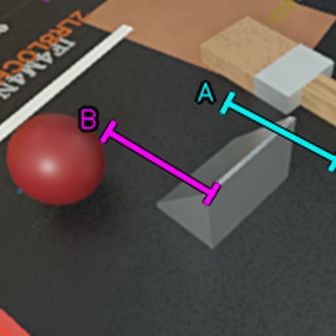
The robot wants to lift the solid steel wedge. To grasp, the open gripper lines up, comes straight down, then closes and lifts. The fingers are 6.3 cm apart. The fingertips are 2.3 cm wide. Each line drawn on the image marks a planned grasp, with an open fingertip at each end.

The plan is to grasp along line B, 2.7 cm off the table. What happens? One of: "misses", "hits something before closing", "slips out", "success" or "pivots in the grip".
hits something before closing
